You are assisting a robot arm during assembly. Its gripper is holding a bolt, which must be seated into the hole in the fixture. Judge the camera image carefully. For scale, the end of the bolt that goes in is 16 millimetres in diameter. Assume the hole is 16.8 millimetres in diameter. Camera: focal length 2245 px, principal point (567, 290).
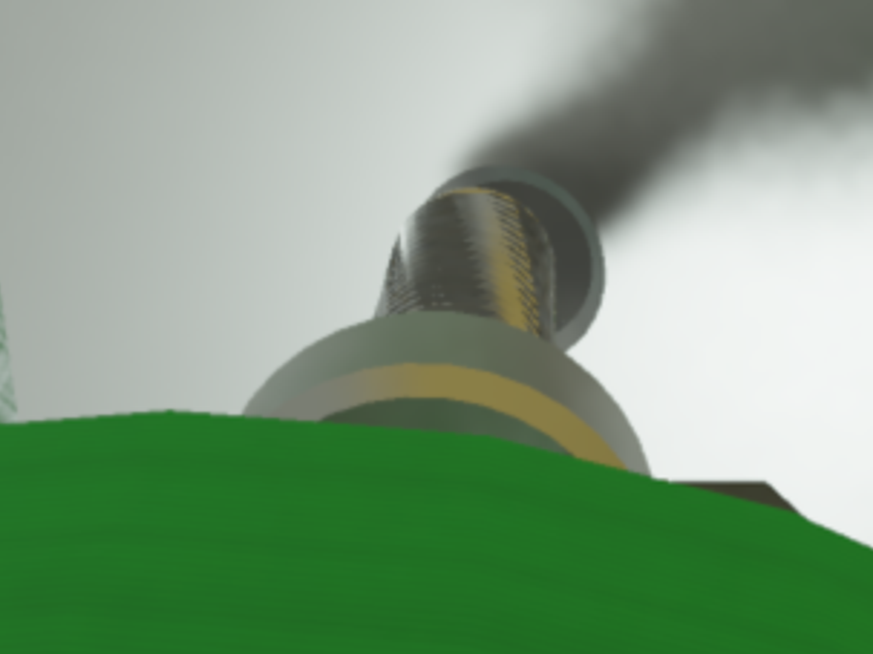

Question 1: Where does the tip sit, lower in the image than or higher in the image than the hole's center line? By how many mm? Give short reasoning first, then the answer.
Tip at (472, 264), hole at (505, 267)
Gap along the axis ≈ 8.6 mm
Pushed straight in, it lands at (502, 241)
Its miss has a component of 25.7 px up in the image
Scale that way ≈ 9.72 px/mm
Offset = 25.7 / 9.72 = 2.6 mm
So: higher, 2.6 mm
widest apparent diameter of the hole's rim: 169 px
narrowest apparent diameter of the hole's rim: 152 px
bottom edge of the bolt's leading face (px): (473, 337)
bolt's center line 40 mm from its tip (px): (452, 405)
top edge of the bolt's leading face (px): (472, 191)
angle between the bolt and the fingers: 0 degrees
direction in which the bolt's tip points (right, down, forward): [0.00, -0.29, 0.96]
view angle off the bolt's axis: 16 degrees
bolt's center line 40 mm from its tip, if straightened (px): (303, 400)
